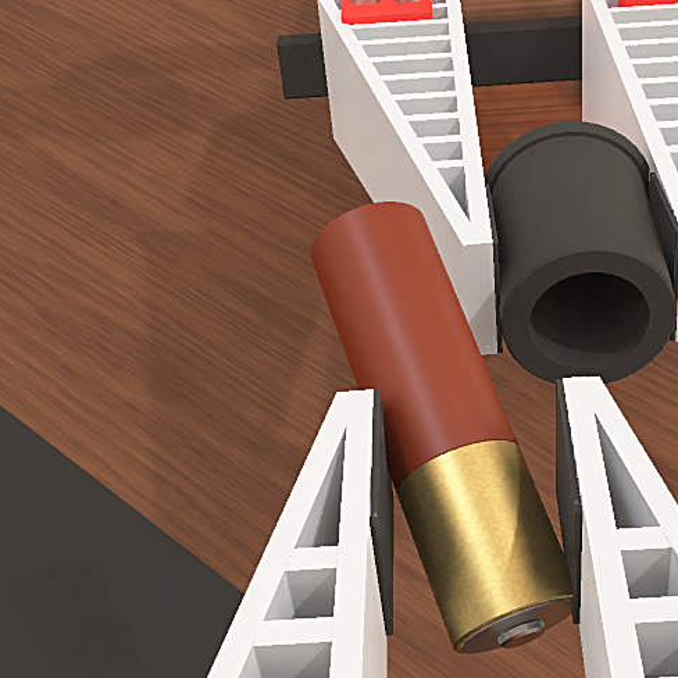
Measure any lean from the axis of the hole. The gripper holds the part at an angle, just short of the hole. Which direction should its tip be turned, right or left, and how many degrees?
Right, 16 degrees
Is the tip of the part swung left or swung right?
It's swung left.
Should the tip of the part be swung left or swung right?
It should be swung right.
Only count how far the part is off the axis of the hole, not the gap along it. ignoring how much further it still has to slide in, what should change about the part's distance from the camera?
make it farther
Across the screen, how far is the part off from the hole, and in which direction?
26.7 mm to the left
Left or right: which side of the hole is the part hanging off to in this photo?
left
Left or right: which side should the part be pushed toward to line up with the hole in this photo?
right
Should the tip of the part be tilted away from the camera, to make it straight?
Yes
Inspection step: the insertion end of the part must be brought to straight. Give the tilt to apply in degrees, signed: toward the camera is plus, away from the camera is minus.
-25°
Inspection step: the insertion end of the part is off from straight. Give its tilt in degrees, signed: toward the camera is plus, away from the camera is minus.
25°
